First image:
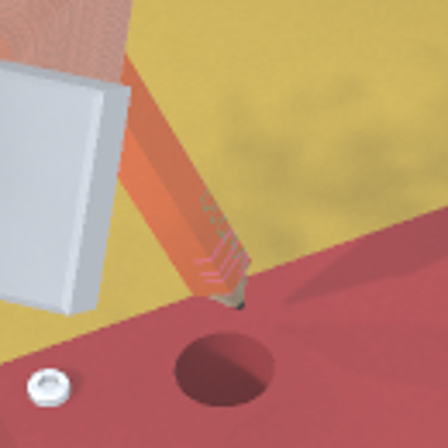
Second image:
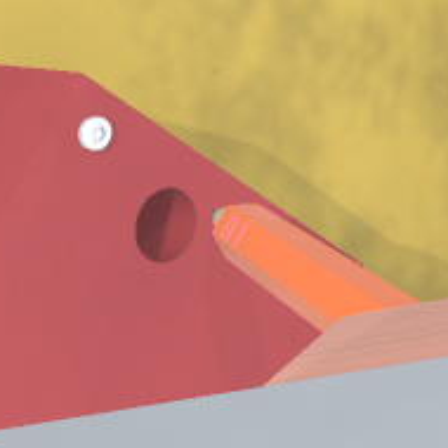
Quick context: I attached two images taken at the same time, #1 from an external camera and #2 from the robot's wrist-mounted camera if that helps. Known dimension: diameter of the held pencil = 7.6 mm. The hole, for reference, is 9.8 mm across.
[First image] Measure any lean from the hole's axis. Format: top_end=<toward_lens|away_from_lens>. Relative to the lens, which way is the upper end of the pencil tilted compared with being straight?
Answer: top_end=toward_lens
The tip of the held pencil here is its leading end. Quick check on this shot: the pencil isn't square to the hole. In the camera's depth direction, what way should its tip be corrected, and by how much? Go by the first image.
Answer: Toward the camera, 18.8°
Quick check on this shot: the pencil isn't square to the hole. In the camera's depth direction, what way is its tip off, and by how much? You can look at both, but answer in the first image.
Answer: Away from the camera, 18.8°
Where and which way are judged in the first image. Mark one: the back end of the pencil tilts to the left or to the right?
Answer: left
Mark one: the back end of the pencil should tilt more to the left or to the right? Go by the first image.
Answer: right
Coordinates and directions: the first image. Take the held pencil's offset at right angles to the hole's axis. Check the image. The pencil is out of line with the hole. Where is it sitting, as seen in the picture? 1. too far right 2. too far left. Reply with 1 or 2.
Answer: 1
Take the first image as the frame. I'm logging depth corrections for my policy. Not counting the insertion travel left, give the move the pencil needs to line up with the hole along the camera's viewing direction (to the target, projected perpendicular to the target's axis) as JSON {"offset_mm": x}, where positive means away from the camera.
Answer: {"offset_mm": -4.9}
